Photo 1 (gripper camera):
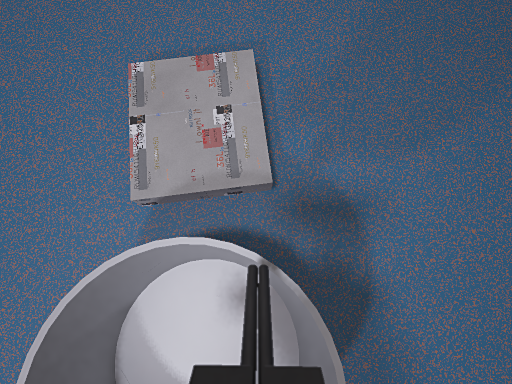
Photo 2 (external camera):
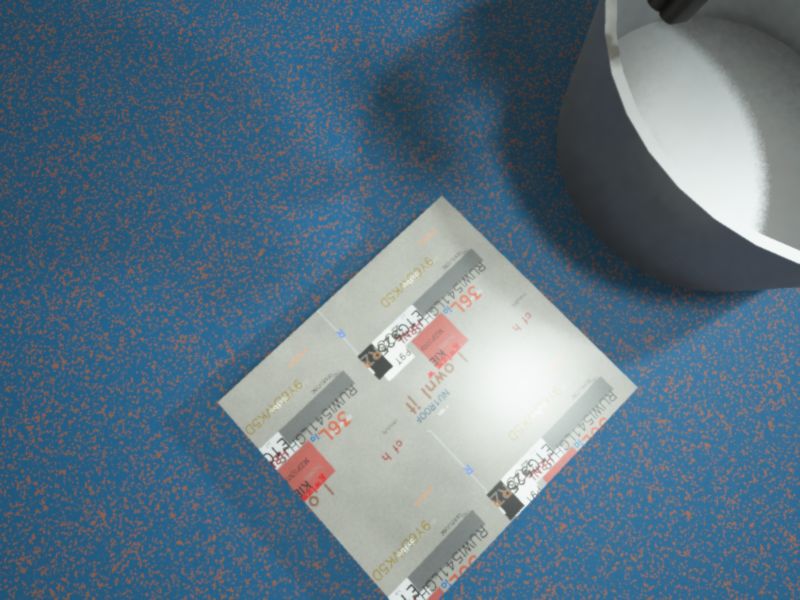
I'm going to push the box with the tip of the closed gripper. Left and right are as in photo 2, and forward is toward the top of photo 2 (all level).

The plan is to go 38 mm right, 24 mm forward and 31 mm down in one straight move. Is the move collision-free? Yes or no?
Yes
